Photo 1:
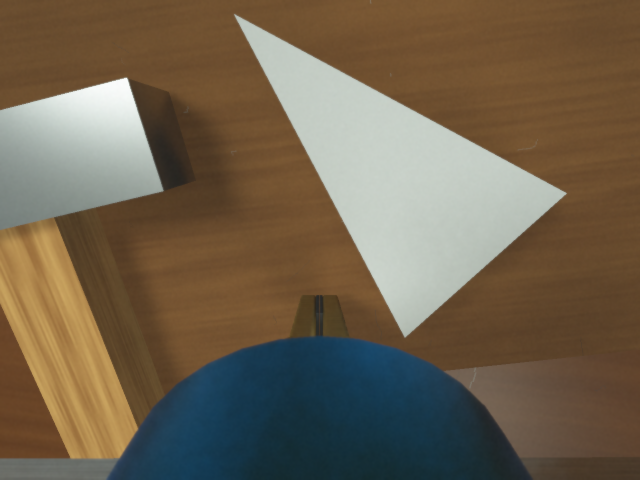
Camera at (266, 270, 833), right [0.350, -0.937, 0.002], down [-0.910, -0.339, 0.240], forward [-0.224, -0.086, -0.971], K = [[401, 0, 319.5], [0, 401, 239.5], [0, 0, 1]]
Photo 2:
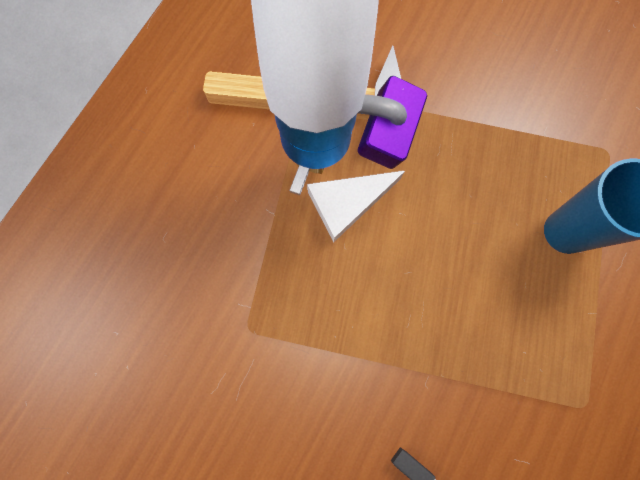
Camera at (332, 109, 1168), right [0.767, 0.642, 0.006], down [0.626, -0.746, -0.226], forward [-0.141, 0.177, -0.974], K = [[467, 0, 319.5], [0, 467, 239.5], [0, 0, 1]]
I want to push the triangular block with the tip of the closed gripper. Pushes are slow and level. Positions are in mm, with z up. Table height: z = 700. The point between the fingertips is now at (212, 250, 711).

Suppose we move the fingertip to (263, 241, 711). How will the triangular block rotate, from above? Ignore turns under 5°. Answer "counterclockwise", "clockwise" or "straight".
counterclockwise
